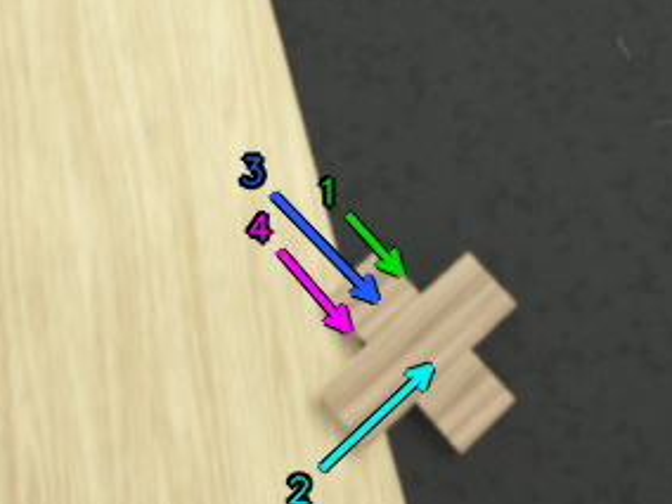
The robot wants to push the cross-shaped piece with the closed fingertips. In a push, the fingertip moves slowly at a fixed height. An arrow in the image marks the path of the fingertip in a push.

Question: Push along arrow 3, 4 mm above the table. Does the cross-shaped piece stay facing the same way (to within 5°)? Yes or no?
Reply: Yes
